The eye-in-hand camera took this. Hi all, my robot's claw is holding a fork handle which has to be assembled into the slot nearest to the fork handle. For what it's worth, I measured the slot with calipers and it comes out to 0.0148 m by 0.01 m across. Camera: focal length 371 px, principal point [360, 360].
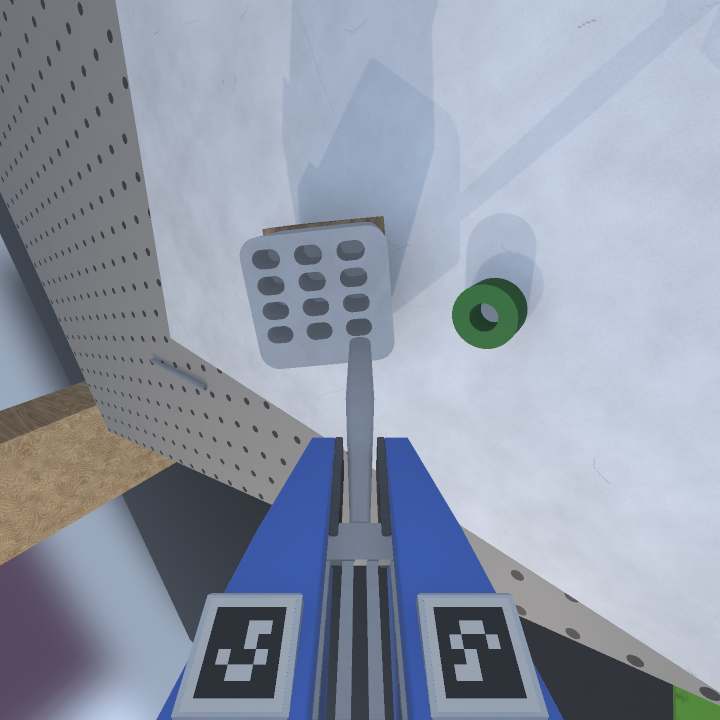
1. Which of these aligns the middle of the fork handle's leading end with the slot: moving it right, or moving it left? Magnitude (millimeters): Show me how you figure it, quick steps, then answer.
Leading end at [359, 340], slot at [358, 327]
Gap along the axis ≈ 9.5 mm
Pushed straight in, it lands at [360, 335]
Its miss has a component of 1.5 px right
Scale that way ≈ 1.77 px/mm
Offset = 1.5 / 1.77 = 0.8 mm
So: Left, 0.8 mm

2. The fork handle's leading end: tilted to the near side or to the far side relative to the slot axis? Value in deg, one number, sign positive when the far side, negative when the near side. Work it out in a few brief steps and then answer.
Leading end at [359, 340]
50 mm back along its center line: [359, 386]
If it were straight, that would be at [358, 379]
The difference has a component of 6.8 px to the far side
At about 2.15 px/mm, that's 6.8 / 2.15 = 3.2 mm
Its back end leans asin(3.2 / 50) = 4° that way, so its leading end points to the near side
So: -4

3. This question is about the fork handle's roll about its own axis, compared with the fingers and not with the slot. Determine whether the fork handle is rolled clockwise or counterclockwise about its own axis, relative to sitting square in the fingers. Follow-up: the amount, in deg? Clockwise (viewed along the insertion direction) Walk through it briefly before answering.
Across its leading end, its midline runs from [353, 340] to [366, 340]
Square in the fingers, that would run from [353, 340] to [366, 340]
So it's rolled about 0°
So: 0°

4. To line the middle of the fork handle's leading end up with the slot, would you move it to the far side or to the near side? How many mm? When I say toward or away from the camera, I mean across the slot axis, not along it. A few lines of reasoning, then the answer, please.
Leading end at [359, 340], slot at [358, 327]
Gap along the axis ≈ 9.5 mm
Pushed straight in, it lands at [360, 335]
Its miss has a component of 7.7 px to the far side
Scale that way ≈ 1.69 px/mm
Offset = 7.7 / 1.69 = 4.6 mm
So: Near side, 4.6 mm
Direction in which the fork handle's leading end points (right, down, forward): [0.00, -0.43, 0.90]
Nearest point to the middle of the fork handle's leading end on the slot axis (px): [358, 332]
